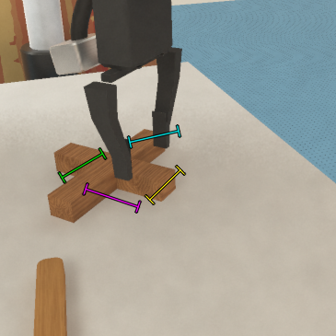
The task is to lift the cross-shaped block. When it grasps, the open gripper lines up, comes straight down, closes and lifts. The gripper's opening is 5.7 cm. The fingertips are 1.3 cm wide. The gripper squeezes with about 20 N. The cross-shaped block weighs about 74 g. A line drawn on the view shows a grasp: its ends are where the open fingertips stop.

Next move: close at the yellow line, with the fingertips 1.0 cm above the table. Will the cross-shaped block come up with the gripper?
Yes
